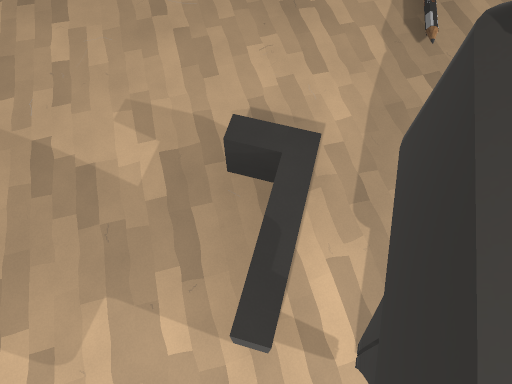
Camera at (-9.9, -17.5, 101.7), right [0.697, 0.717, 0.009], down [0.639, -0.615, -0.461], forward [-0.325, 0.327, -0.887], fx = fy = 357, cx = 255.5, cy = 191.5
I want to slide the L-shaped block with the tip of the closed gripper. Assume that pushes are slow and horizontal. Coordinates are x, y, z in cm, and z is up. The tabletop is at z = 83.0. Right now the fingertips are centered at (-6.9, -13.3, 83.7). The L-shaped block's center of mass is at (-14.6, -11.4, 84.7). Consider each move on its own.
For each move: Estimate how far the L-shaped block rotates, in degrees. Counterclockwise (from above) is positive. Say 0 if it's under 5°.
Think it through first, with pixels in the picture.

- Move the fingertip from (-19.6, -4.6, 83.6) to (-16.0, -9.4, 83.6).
Center of mass: (273, 212)
Path: (291, 103) to (279, 182)
The line of the push goes through the center of mass.
That leaves almost no lever to turn it.
Answer: 0

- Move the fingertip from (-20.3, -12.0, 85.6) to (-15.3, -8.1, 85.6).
Center of mass: (273, 212)
Path: (192, 144) to (308, 158)
Looking along the push, its line passes 3.0 cm left of the center of mass.
Pushing on the left turns it clockwise.
Answer: -36

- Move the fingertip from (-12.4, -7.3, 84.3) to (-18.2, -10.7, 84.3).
Center of mass: (273, 212)
Path: (354, 194) to (236, 165)
Looking along the push, its line passes 2.5 cm right of the center of mass.
Pushing on the right turns it counterclockwise.
Answer: 39

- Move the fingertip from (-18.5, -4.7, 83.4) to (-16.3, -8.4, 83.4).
Center of mass: (273, 212)
Path: (302, 115) to (288, 170)
Looking along the push, its line passes 0.1 cm left of the center of mass.
That leaves almost no lever to turn it.
Answer: 0

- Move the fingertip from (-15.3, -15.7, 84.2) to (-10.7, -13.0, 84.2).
Center of mass: (273, 212)
Path: (203, 261) to (308, 290)
Looking along the push, its line passes 3.3 cm right of the center of mass.
Pushing on the right turns it counterclockwise.
Answer: 32

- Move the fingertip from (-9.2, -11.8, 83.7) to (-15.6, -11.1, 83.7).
Center of mass: (273, 212)
Path: (344, 297) to (263, 205)
Looking along the push, its line passes 0.2 cm right of the center of mass.
That leaves almost no lever to turn it.
Answer: 0
